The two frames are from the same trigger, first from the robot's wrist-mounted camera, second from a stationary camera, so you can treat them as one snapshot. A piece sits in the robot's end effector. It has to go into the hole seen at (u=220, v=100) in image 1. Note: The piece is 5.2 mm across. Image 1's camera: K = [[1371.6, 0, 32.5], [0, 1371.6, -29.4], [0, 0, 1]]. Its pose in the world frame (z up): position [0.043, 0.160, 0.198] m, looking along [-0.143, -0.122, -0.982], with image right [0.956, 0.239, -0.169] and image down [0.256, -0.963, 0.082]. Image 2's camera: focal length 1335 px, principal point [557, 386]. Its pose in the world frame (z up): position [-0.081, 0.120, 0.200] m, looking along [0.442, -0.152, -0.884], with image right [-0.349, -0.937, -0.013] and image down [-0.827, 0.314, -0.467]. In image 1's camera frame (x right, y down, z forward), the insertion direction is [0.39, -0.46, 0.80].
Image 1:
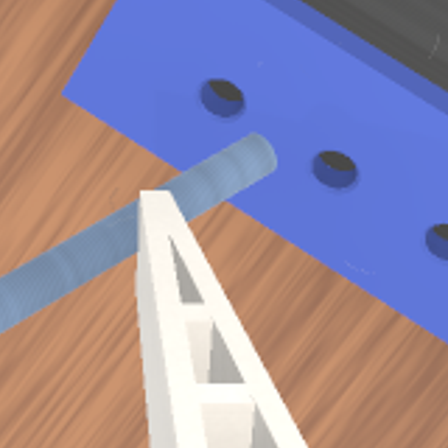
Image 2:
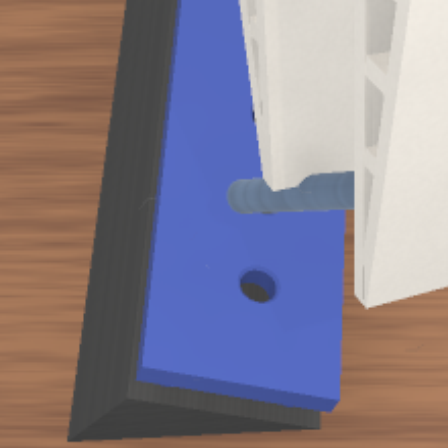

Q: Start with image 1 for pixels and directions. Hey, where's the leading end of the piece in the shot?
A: [262, 152]
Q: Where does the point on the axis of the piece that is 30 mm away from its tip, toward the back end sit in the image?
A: [64, 268]
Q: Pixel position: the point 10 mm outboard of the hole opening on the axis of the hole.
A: [198, 142]
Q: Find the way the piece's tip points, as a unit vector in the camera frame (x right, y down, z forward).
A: [0.82, -0.38, 0.44]
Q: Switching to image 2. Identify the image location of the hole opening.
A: [259, 284]
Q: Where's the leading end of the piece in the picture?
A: [242, 196]
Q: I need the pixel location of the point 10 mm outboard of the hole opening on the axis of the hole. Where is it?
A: [276, 252]
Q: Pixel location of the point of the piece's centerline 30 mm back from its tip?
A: [351, 190]
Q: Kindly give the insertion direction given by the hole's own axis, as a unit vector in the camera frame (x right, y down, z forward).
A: [-0.44, 0.44, 0.78]
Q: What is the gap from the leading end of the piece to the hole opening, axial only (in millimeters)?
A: 13.4 mm
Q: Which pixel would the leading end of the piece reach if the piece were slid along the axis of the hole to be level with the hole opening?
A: [220, 241]
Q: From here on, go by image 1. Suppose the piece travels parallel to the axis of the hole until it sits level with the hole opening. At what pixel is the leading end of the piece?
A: [288, 94]
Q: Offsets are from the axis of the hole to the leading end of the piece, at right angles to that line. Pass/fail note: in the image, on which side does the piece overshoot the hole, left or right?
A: Right
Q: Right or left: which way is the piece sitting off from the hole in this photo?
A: right
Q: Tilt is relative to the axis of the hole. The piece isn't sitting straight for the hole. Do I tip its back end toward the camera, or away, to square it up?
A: Toward
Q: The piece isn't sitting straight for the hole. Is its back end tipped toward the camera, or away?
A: Away
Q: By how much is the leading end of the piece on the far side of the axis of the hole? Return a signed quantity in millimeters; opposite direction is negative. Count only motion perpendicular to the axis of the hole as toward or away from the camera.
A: -5.7
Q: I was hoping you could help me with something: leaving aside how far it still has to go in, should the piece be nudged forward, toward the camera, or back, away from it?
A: back
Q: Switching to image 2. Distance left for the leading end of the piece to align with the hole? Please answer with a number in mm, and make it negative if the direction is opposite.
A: -8.5
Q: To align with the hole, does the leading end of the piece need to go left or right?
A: Right
